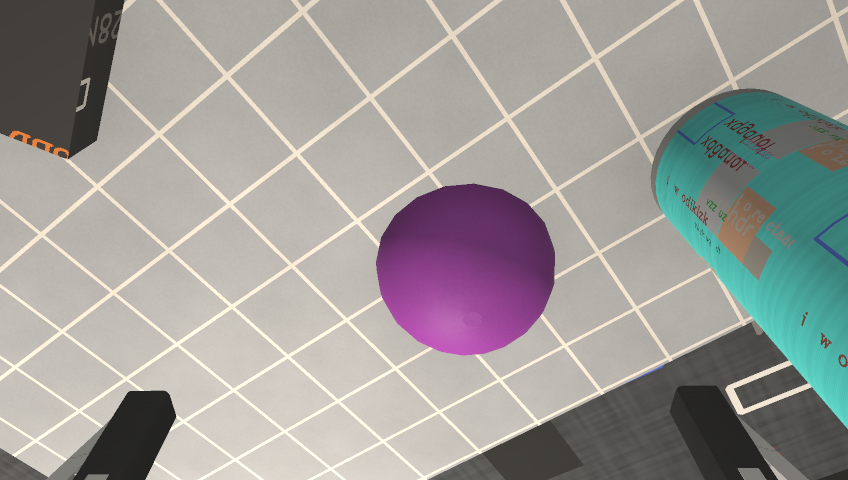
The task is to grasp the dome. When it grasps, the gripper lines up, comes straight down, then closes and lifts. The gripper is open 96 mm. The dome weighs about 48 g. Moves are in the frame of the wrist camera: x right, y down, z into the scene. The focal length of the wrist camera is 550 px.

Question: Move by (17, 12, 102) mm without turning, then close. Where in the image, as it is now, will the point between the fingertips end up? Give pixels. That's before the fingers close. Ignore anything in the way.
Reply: (467, 354)

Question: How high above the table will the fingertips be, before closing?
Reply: 19 mm

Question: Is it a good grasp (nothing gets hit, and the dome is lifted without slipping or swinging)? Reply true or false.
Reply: false

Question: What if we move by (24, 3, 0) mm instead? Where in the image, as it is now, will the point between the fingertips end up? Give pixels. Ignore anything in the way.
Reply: (548, 417)

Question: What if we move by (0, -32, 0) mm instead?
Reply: (423, 236)

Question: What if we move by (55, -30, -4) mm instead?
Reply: (716, 245)

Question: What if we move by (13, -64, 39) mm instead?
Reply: (472, 114)

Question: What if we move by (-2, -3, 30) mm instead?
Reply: (415, 352)

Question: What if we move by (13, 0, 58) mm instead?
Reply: (466, 344)

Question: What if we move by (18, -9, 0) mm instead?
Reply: (515, 354)
